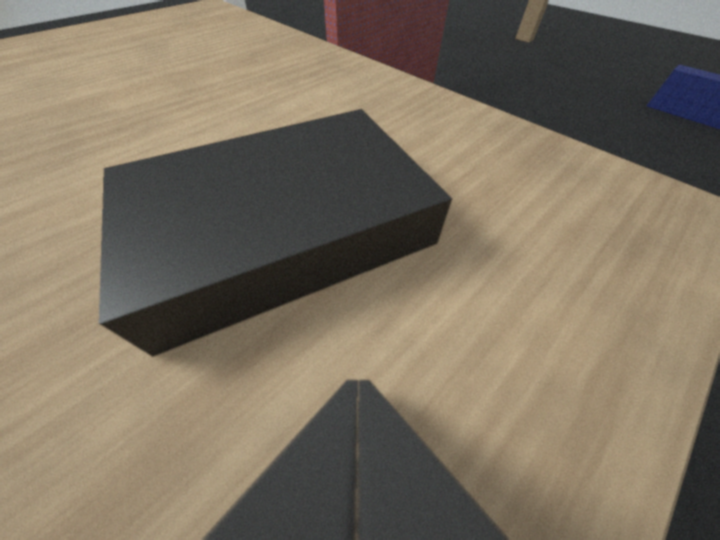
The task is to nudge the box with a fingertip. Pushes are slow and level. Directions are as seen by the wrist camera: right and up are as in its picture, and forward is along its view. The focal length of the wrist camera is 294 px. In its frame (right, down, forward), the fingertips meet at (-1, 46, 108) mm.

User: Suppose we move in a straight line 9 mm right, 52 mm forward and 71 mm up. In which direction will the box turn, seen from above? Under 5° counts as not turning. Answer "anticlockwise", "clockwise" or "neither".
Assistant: anticlockwise
